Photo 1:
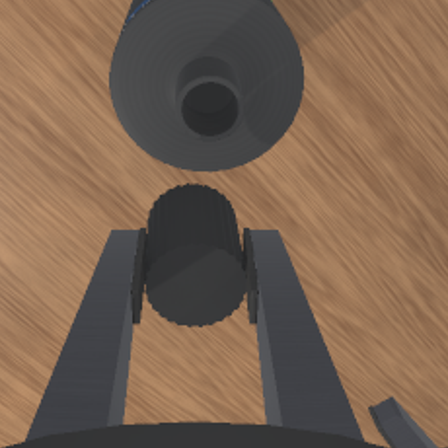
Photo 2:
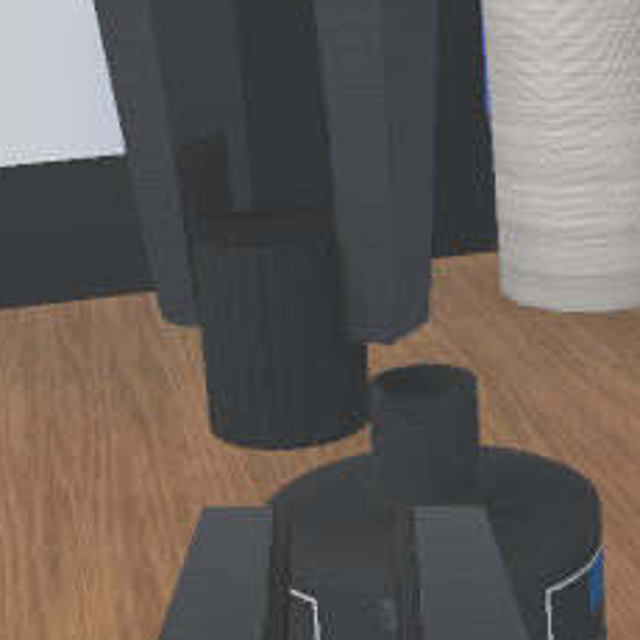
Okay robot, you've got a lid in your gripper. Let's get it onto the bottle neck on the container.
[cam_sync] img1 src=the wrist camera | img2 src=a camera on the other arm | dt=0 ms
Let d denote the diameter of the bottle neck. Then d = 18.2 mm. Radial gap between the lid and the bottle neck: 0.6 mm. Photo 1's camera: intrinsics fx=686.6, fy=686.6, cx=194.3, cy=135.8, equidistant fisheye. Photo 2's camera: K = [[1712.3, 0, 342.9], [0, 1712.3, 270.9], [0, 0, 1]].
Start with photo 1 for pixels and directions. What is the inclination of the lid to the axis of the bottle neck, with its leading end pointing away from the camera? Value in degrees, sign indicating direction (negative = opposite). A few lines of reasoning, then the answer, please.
If it were straight, the lid would be seen about 30° from end-on
It's seen about 30° from end-on
Its back end leans 30 - 30 = 0°
So: 0
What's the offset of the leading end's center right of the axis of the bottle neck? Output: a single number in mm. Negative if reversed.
-6.7
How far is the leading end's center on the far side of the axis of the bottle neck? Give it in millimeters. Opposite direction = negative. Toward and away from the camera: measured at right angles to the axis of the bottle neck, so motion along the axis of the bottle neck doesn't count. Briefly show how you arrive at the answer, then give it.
Photo 1: leading end at (191, 222), bottle neck at (210, 109)
Photo 2: leading end at (290, 420), bottle neck at (421, 380)
Let g be the gap along the axis, d the offset away from photo 1's camera, and s the offset to the right in photo 1
s ≈ -6.7 mm
In photo 1 it looks 30.1 mm out along the axis: 0.35 g + 0.94 d + 0.05 s = 30.1
In photo 2 it looks -4.9 mm out along the axis: 0.95 g - 0.28 d - 0.14 s = -4.9
Solving: g = 3.1 mm, d = 31.2 mm
So: 31.2
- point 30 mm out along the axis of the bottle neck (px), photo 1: (215, 157)
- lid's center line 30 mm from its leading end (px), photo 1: (196, 286)
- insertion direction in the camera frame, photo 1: [-0.02, -0.38, 0.92]
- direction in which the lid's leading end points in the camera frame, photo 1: [-0.04, -0.39, 0.92]
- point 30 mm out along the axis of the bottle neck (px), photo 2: (410, 202)
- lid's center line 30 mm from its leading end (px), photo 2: (275, 227)
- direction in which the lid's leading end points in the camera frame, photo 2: [0.06, 0.96, 0.27]
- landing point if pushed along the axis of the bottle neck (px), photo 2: (291, 440)
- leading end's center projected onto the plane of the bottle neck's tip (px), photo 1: (191, 217)
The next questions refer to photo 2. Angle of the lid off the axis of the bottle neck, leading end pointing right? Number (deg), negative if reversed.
-1
